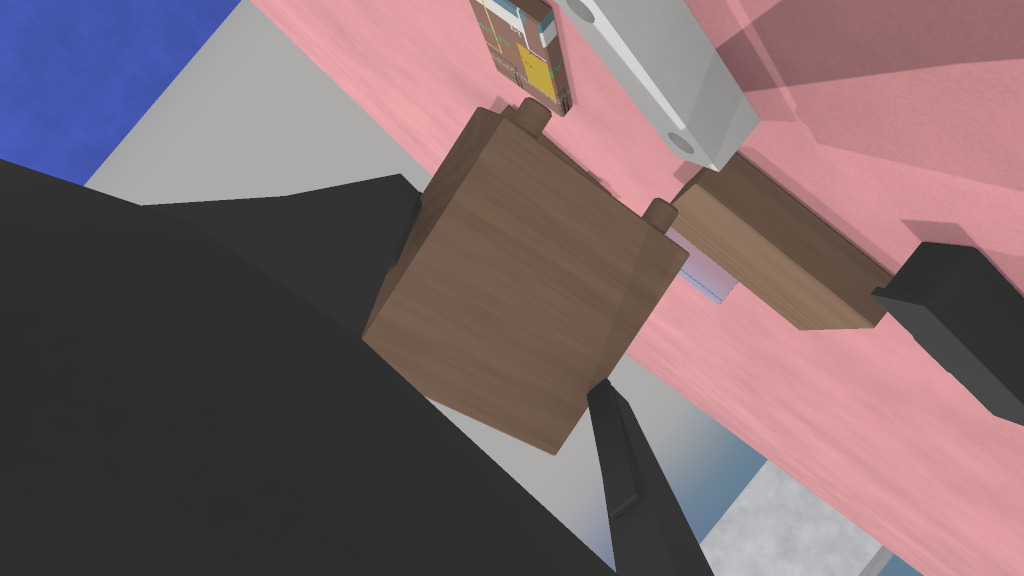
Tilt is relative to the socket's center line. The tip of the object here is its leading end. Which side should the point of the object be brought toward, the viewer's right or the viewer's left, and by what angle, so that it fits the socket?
The viewer's right, 6°
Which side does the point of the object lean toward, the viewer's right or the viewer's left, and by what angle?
The viewer's left, 6°
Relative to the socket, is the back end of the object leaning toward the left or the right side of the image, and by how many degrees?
Toward the right side, 6 degrees
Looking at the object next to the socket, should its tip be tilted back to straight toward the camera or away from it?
Its tip should be tilted back away from the camera.
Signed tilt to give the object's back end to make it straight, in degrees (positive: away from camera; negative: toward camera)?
-6°
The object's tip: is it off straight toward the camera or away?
Toward, by 6°.
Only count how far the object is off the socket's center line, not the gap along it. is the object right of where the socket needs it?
yes
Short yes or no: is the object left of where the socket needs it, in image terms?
No
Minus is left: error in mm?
5.4 mm
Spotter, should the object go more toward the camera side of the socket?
Yes
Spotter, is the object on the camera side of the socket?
No
